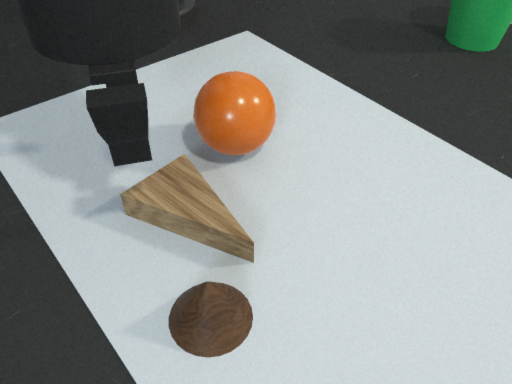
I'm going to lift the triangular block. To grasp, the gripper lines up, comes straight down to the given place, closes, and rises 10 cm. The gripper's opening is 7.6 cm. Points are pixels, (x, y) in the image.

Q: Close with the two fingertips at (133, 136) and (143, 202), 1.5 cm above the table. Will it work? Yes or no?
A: No
